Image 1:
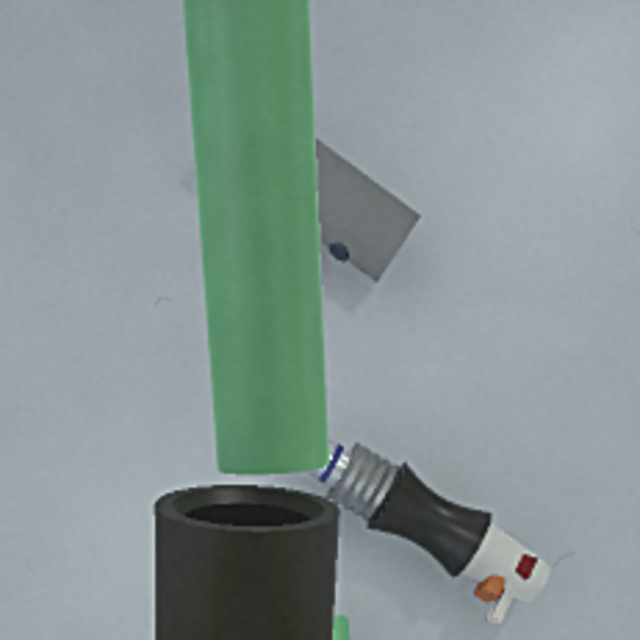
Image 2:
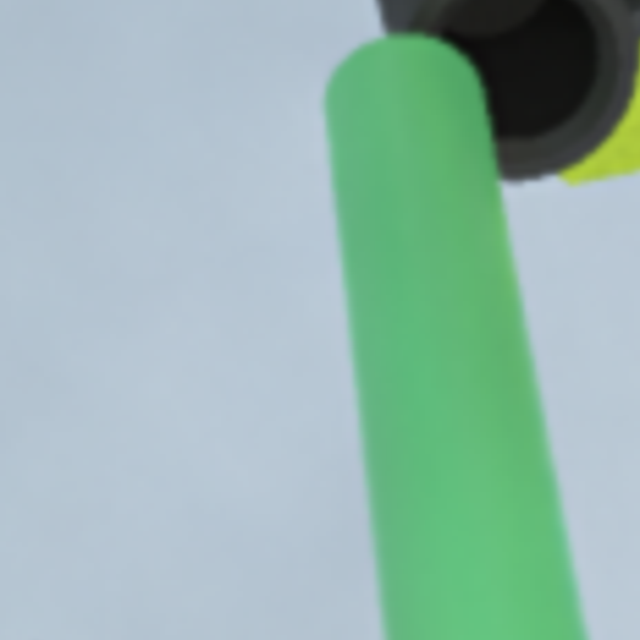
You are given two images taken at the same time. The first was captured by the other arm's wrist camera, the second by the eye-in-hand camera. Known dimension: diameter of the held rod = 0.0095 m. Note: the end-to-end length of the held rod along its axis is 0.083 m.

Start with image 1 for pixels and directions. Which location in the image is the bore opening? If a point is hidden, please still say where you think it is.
[247, 506]

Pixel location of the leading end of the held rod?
[273, 466]

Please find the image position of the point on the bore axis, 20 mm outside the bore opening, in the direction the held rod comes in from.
[255, 232]

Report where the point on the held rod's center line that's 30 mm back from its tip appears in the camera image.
[249, 66]

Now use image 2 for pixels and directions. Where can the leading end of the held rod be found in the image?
[403, 107]

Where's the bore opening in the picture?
[520, 69]

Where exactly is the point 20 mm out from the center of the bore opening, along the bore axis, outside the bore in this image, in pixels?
[579, 229]

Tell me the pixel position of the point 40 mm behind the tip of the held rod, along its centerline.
[474, 569]

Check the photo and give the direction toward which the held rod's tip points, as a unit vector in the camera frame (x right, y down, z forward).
[-0.15, -0.76, 0.63]

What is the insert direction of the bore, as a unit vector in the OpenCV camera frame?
[-0.19, -0.67, 0.71]

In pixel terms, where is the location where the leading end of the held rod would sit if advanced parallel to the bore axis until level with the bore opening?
[400, 94]

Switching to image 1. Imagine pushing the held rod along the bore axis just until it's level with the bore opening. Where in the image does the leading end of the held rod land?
[272, 486]

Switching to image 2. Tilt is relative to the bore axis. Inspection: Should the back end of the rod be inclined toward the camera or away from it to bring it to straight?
The back end should be inclined 6° toward the camera.

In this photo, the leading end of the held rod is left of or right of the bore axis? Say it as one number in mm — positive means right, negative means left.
-7

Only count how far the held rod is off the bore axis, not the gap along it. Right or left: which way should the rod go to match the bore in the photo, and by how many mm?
Right, 7 mm

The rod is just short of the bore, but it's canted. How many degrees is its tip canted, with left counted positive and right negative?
-4°
